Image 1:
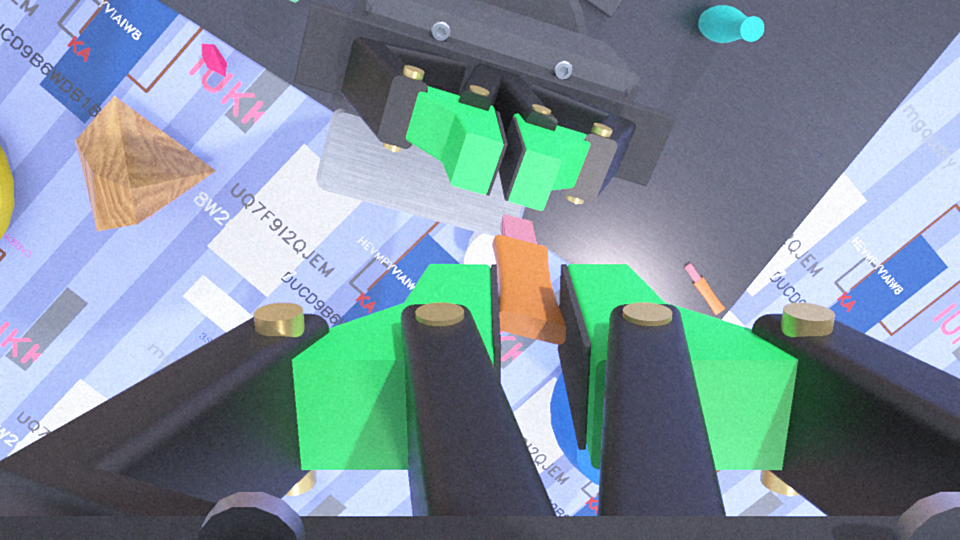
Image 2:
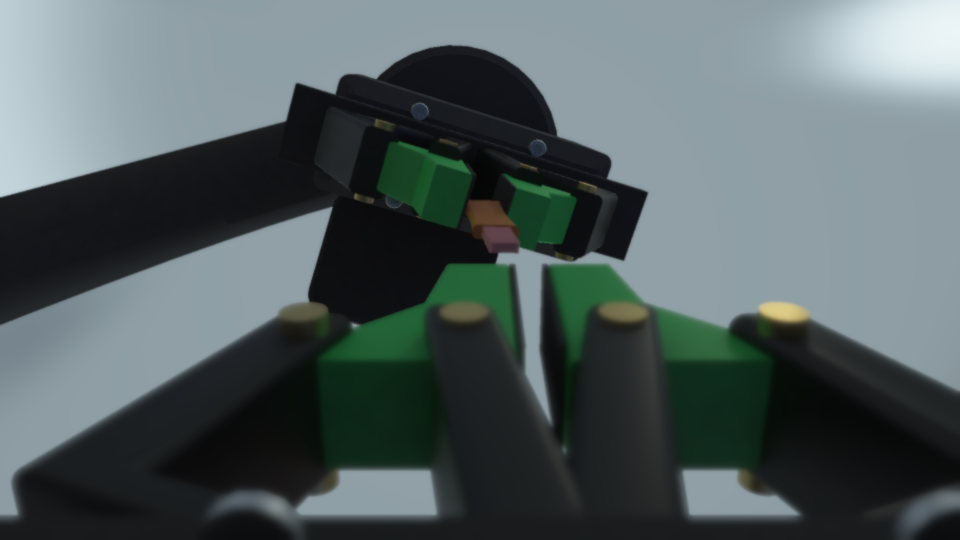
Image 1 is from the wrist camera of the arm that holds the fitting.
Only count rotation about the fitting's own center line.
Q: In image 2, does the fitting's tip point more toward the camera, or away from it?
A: toward
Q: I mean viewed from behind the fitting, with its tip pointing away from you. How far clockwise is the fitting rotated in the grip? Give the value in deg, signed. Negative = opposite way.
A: 15
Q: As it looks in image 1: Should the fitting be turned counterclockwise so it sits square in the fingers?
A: yes
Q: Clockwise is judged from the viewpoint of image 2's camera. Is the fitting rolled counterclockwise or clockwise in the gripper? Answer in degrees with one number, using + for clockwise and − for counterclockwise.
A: -15
